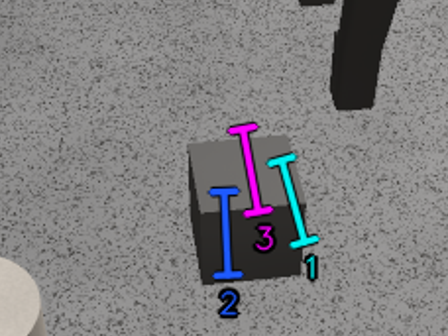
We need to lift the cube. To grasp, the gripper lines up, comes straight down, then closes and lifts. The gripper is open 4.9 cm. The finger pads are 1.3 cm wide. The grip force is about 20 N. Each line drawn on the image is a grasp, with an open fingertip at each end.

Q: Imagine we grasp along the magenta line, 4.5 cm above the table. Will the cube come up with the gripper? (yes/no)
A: no
